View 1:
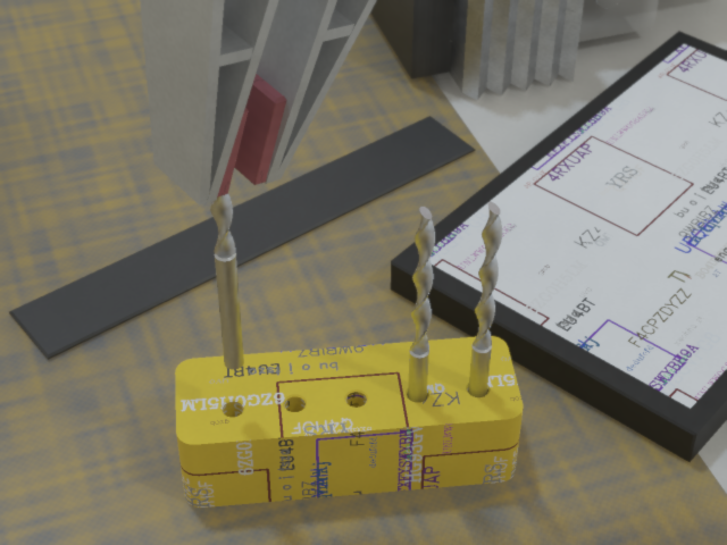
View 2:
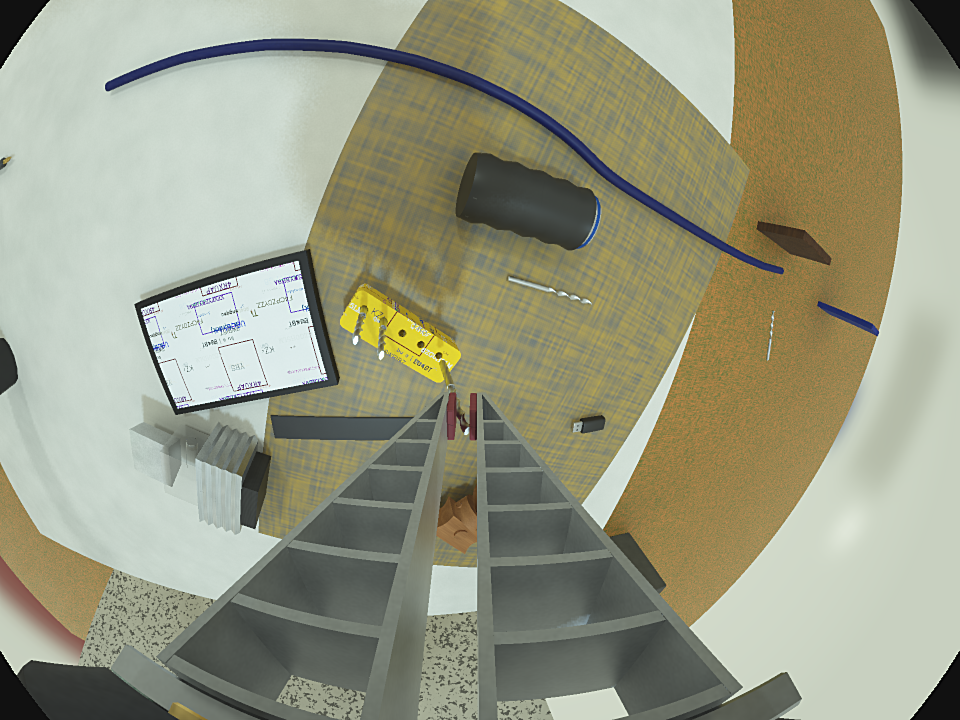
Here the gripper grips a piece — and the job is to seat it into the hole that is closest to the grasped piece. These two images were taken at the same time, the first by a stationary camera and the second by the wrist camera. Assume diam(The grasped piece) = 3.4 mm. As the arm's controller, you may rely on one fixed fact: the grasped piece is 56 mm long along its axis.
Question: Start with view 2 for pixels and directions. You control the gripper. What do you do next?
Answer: Move the piece 1 mm away from the camera. Then guide it straight in.
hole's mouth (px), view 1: [232, 408]
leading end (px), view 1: [234, 363]
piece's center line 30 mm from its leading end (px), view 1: [223, 228]
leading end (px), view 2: [442, 362]
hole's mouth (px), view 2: [438, 355]
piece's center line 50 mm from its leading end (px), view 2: [463, 421]
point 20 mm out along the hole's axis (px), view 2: [444, 372]
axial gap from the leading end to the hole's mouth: 12 mm
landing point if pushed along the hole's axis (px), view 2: [438, 352]
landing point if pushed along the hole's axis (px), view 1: [238, 413]
